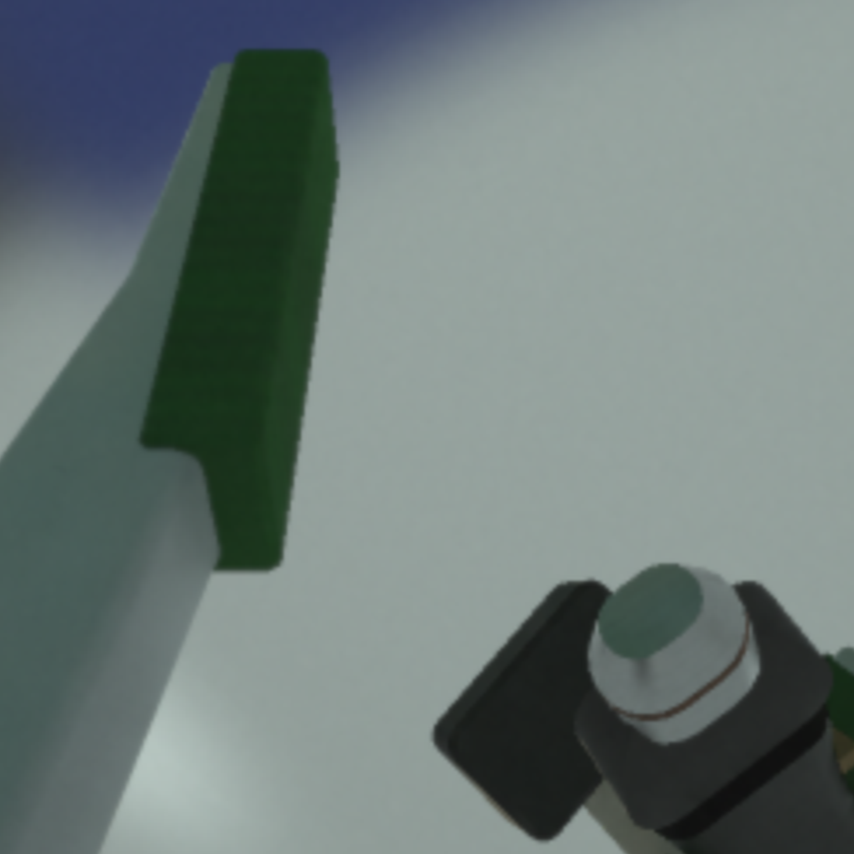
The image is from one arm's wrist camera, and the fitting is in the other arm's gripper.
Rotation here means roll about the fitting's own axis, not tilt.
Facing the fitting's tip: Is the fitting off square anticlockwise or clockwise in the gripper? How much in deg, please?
clockwise, 15°
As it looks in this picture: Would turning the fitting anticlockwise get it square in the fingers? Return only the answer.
yes
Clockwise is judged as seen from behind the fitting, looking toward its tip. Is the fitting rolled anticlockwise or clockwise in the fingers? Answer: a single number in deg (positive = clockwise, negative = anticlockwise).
-15
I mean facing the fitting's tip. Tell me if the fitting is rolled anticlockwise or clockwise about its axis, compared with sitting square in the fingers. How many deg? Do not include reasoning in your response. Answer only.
clockwise, 15°
